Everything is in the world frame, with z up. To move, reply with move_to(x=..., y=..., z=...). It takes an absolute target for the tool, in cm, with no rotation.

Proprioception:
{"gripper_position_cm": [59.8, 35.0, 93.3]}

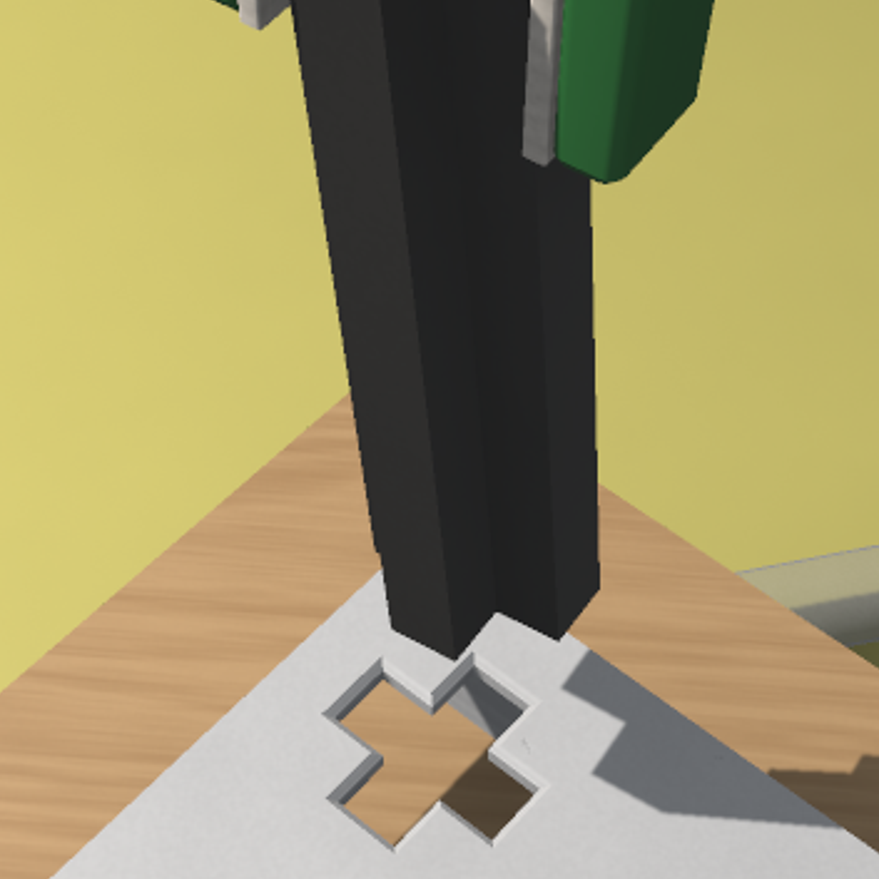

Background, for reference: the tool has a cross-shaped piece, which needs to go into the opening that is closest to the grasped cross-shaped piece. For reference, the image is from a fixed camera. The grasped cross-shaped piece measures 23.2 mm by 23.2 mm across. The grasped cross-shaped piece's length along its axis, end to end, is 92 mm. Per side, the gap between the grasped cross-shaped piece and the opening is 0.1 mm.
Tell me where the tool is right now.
[59.8, 35.0, 93.3]
